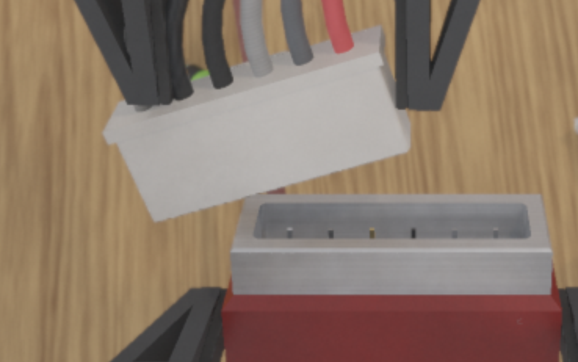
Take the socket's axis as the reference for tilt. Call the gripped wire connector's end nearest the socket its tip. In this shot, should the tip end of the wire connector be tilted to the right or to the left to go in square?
It should be tilted to the left.
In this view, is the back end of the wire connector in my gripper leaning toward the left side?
Yes
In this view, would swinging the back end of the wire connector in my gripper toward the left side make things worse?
Yes
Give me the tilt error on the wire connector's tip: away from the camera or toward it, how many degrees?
Toward the camera, 2°
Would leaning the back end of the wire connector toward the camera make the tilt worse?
No
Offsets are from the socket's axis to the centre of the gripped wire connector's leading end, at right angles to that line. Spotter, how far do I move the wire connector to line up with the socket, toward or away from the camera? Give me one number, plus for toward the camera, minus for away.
+5 mm
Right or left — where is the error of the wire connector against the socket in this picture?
Left
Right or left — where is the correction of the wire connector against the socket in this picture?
Right
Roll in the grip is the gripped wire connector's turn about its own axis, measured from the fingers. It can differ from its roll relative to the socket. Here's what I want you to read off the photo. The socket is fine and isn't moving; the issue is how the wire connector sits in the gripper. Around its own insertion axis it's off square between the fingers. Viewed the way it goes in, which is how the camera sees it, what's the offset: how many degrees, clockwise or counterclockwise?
3 degrees counterclockwise
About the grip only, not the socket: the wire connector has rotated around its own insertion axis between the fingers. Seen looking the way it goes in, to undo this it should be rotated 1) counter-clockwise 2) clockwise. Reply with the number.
2
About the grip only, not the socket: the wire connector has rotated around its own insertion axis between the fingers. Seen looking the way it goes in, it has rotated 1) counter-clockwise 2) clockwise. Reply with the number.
1
